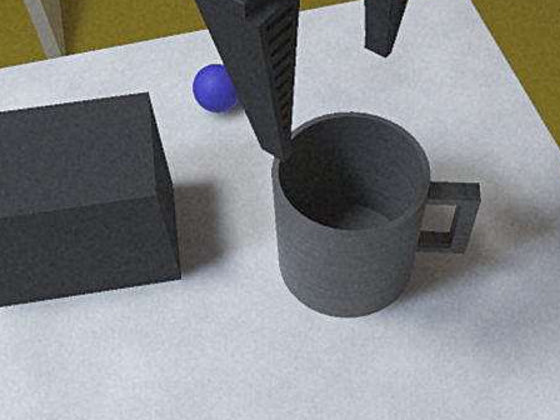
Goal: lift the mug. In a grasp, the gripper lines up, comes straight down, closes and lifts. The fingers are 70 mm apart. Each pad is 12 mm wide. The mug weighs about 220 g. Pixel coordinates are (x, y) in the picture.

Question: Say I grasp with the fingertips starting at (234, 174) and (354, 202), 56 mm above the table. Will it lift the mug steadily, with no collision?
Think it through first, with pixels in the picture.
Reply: Way in: clear.
The fingers overlap it by 30 mm from their tips.
Width at the pads: 4 mm
Once gripped, the pads press on it about 10° from head-on.
Weight: about 220 g
Center of mass: (358, 225), 45 mm horizontally from the middle of where it's gripped
The pads can hold that.
Answer: Yes.
